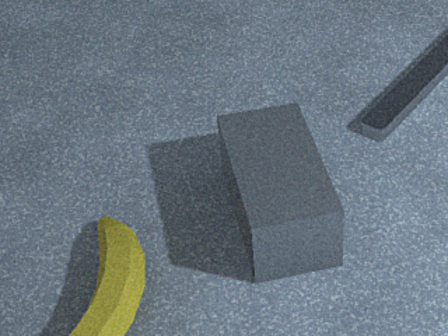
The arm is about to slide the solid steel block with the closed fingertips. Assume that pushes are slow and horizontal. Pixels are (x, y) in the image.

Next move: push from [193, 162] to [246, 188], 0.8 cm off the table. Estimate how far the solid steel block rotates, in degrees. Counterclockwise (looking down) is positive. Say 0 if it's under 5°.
-18
